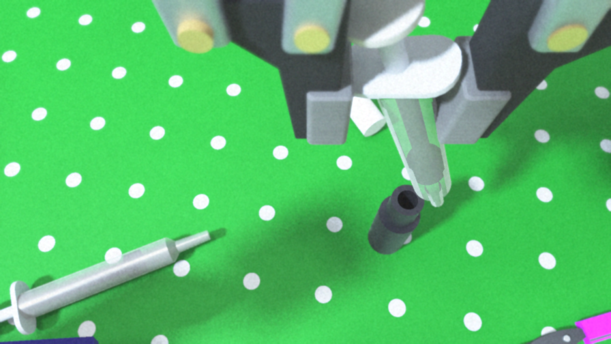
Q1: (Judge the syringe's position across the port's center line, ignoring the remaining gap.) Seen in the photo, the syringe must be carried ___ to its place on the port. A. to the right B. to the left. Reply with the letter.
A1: B
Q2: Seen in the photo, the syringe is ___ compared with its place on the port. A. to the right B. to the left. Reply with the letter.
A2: A
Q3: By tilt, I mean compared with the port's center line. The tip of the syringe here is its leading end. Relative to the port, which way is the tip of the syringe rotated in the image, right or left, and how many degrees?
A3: Right, 20.2 degrees
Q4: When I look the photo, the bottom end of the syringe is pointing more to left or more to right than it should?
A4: right
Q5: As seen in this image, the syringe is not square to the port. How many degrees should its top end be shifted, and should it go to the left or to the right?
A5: 20.2 degrees, to the right
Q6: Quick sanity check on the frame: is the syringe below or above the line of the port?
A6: Below
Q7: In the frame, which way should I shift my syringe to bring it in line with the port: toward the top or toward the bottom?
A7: top
